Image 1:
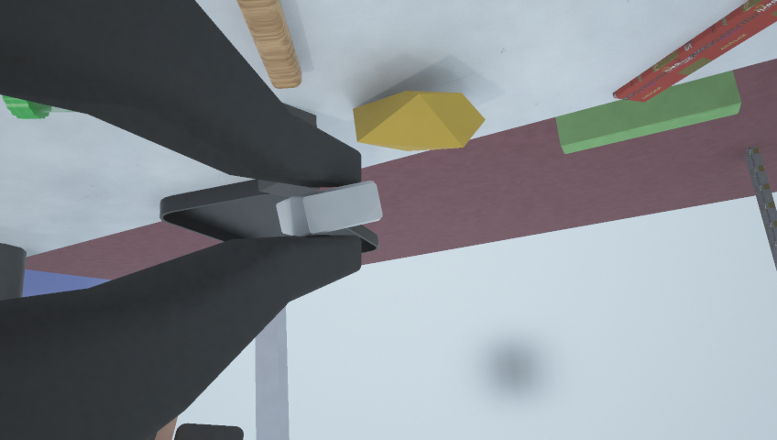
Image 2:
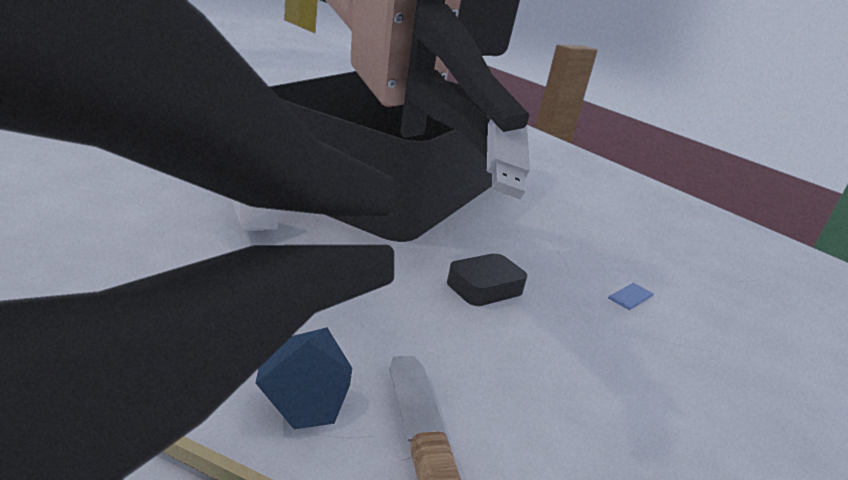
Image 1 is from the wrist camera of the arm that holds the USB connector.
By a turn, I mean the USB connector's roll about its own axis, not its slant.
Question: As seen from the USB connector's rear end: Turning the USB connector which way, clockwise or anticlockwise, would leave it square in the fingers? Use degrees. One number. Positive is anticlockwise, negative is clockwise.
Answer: -12

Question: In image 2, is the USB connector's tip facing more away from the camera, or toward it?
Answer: toward

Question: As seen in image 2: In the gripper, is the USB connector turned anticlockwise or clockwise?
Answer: clockwise
